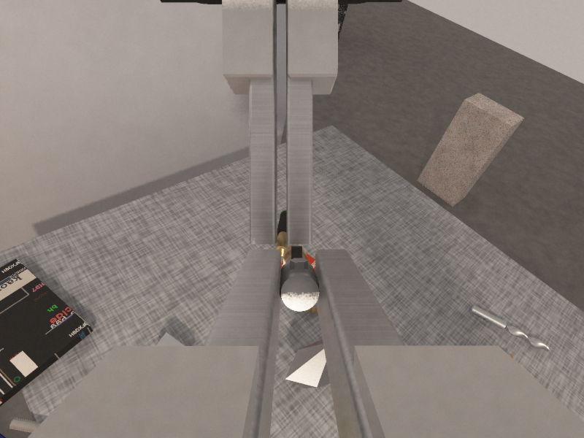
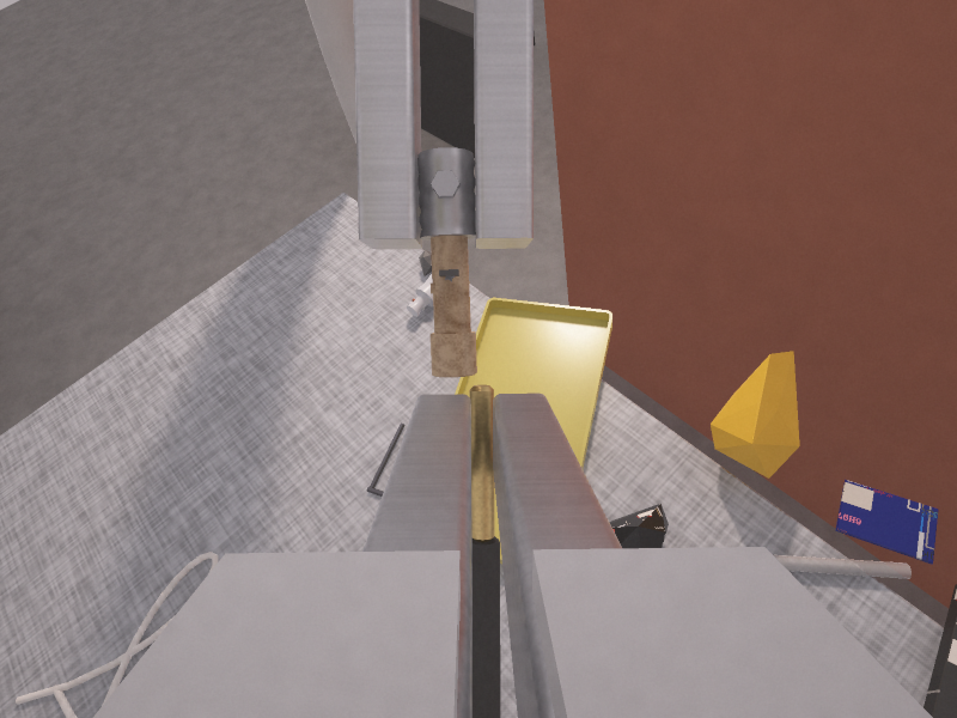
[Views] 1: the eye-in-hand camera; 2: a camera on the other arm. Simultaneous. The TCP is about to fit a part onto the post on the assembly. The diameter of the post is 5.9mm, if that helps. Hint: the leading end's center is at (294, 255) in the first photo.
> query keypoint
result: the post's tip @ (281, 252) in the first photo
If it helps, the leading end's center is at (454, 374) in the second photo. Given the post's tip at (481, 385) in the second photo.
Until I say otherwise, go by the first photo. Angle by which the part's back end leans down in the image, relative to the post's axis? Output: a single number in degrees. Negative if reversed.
-1
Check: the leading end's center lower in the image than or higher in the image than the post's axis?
lower
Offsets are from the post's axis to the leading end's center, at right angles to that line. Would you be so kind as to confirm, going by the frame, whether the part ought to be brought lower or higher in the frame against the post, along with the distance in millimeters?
Higher, 0.9 mm
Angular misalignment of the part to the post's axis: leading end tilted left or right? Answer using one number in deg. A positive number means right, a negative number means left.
-2
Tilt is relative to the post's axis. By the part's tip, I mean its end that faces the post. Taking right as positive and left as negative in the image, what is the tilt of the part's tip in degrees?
-2°
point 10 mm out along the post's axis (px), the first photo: (280, 258)
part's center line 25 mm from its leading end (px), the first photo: (296, 270)
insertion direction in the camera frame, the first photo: [0.00, -0.16, 0.99]
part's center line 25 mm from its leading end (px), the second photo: (450, 268)
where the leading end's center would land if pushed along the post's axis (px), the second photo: (454, 385)
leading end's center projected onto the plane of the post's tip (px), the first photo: (294, 254)
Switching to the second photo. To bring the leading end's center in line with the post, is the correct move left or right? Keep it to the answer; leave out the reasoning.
right
